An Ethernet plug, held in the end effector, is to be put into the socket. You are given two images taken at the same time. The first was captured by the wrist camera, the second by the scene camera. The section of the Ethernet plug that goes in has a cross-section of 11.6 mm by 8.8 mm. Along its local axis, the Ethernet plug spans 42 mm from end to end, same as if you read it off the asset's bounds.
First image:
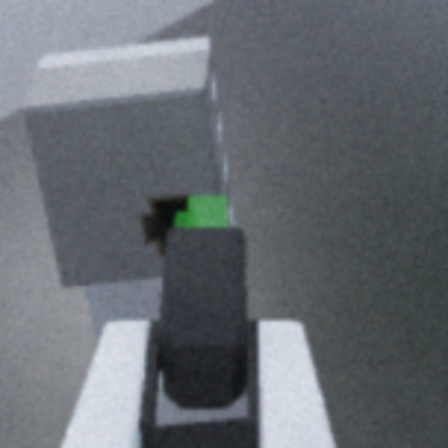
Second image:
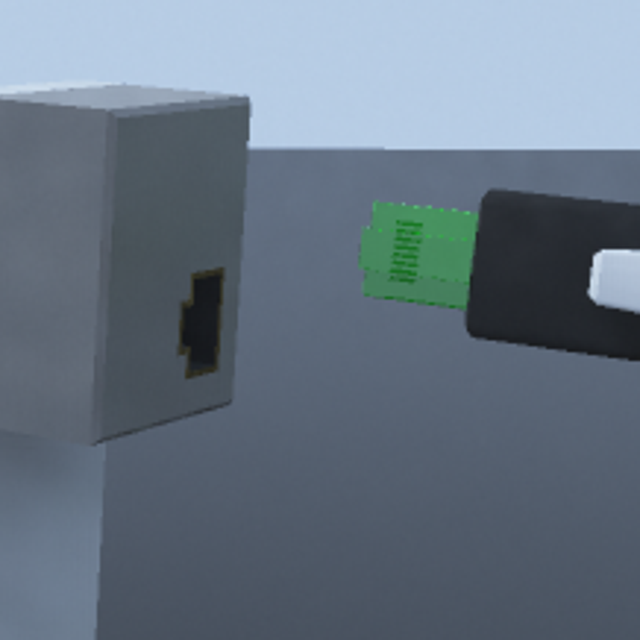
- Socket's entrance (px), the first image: [175, 225]
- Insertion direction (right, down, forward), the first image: [0.00, -0.43, 0.90]
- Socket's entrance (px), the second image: [204, 322]
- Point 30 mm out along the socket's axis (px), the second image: [424, 355]
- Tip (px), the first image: [208, 224]
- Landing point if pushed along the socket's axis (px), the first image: [210, 172]
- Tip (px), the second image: [378, 249]
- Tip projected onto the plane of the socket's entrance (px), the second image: [242, 232]

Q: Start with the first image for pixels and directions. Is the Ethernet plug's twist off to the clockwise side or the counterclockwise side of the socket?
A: clockwise

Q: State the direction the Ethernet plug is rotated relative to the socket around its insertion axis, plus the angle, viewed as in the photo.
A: clockwise, 7°
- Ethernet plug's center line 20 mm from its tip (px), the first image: [206, 289]

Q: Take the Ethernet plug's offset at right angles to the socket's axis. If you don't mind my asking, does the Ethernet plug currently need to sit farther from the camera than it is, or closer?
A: farther

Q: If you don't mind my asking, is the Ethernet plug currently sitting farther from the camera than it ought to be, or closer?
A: closer
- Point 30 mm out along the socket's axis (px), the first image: [166, 316]
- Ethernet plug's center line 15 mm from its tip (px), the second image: [491, 263]
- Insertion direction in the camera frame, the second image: [-0.82, -0.14, 0.56]

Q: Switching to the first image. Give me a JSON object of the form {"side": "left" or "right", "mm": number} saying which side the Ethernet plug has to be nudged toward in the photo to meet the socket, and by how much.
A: {"side": "left", "mm": 6.1}

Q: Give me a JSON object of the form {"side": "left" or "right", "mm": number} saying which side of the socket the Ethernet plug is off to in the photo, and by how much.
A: {"side": "right", "mm": 6.1}
